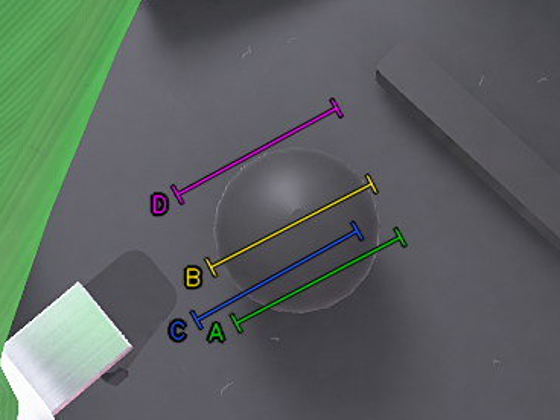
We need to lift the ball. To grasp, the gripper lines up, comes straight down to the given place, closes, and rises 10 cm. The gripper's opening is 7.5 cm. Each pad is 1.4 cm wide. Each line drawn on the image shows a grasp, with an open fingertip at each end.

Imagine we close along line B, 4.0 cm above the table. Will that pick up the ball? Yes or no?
Yes
